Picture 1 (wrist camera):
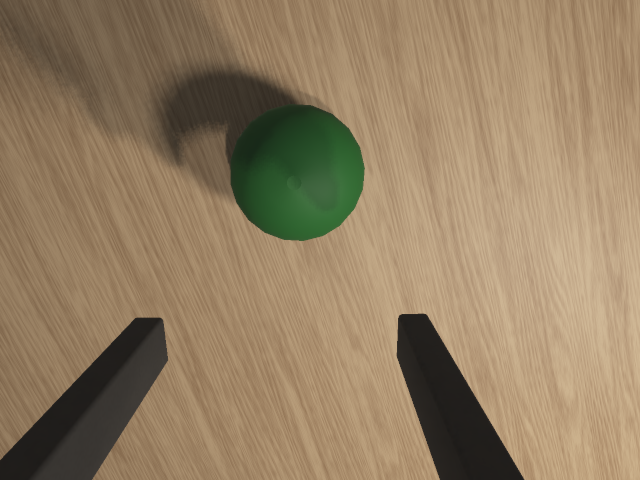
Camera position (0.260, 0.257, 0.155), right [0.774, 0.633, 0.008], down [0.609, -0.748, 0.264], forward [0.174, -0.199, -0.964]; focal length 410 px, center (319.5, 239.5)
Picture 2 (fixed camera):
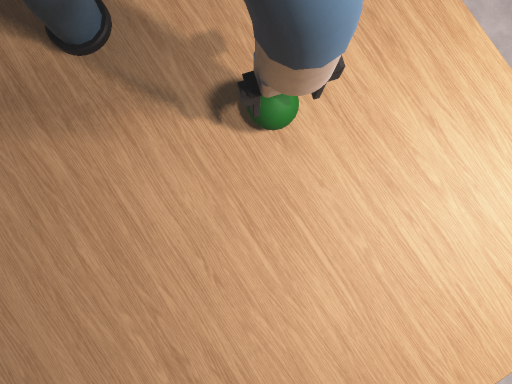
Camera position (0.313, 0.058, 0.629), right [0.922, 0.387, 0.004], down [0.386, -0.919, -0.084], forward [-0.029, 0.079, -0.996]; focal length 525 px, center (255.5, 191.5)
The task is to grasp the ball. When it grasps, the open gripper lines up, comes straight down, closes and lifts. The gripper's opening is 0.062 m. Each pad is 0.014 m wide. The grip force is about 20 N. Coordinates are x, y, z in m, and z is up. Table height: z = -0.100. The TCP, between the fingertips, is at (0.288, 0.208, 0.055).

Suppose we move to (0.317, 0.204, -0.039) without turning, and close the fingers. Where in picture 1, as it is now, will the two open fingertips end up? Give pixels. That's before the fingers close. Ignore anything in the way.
(275, 284) and (398, 282)

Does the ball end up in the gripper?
No.

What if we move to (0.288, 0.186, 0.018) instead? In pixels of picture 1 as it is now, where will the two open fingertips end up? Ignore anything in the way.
(168, 331) and (336, 329)

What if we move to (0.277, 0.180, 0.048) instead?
(93, 372) and (303, 369)

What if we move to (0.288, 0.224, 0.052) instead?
(202, 293) and (433, 290)

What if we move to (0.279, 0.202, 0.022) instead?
(168, 290) and (347, 287)

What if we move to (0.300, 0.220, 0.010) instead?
(254, 277) and (419, 275)

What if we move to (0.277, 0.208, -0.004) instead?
(195, 250) and (348, 248)

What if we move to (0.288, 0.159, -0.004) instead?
(151, 350) and (294, 348)
